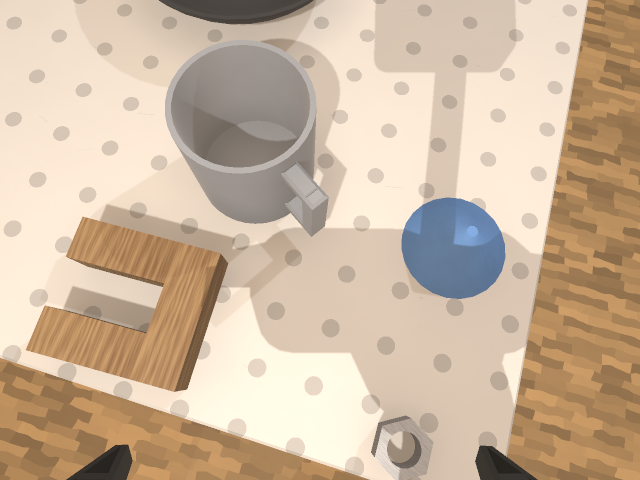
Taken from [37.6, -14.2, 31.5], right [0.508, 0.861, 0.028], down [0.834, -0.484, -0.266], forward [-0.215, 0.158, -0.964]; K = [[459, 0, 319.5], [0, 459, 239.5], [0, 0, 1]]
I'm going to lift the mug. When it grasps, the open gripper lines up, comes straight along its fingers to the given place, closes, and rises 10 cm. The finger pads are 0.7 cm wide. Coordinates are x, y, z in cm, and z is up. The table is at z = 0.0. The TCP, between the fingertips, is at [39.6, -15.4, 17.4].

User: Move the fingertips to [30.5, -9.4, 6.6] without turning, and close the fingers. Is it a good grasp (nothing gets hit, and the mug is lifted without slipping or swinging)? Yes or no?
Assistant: No

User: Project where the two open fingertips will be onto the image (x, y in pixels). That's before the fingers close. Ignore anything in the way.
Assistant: [232, 211] and [403, 214]

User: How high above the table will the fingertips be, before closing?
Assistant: 6.6 cm
